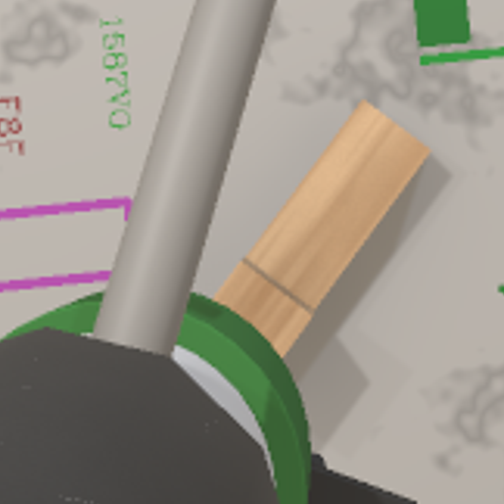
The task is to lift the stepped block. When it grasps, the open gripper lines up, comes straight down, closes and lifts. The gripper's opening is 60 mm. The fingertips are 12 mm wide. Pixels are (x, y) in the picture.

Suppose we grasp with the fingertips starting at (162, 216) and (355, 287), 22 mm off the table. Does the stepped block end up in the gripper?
No.
